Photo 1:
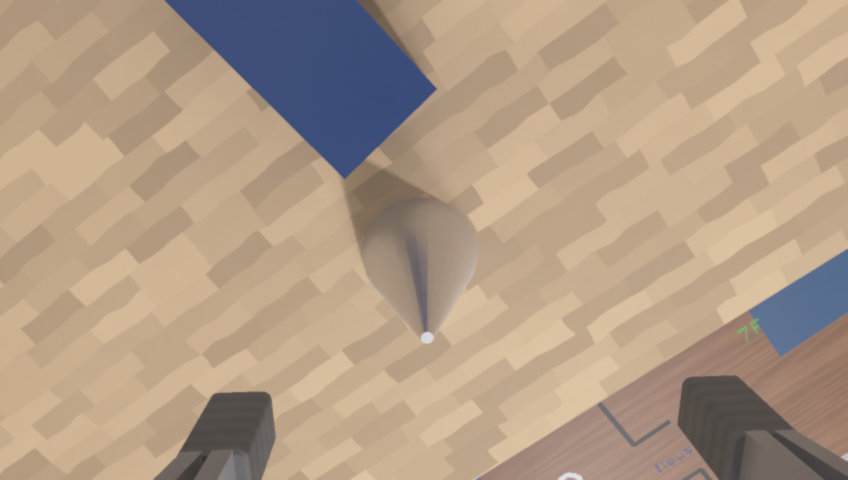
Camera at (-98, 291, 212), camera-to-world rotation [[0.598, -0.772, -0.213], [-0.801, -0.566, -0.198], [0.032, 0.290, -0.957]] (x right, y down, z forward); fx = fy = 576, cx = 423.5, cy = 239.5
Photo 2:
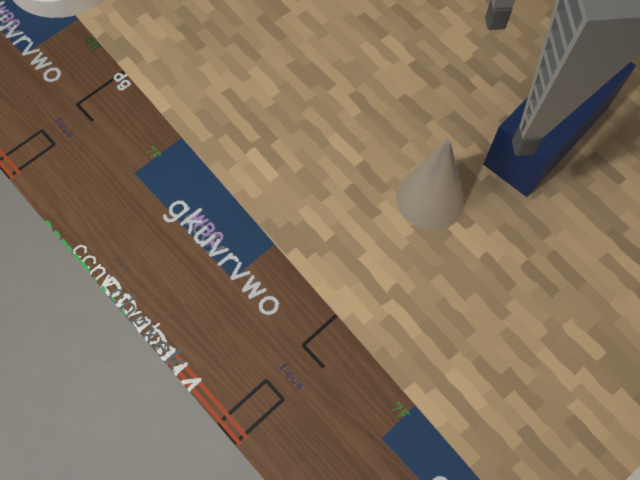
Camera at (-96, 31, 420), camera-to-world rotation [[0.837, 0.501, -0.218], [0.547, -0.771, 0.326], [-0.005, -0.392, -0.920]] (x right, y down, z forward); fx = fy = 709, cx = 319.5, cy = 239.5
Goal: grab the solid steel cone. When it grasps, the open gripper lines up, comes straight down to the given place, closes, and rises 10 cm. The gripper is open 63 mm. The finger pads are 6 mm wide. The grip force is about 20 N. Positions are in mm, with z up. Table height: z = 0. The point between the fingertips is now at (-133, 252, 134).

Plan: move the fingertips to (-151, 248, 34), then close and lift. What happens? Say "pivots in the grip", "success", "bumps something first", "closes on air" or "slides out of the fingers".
success
